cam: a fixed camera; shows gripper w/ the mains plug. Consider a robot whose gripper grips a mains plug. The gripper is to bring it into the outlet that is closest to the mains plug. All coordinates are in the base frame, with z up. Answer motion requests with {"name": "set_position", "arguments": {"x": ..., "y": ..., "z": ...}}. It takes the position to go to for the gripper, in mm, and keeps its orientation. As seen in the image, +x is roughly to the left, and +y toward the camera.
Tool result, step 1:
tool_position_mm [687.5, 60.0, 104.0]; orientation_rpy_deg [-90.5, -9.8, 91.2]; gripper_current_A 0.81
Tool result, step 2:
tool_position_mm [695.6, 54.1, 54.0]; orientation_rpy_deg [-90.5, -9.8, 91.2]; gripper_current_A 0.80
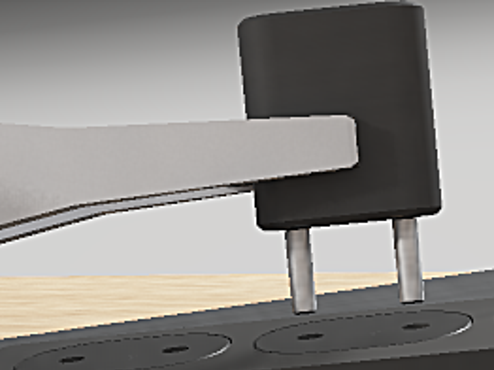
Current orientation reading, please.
[-90.5, -9.8, 91.2]
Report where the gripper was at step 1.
[687.5, 60.0, 104.0]
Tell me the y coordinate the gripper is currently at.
54.1 mm
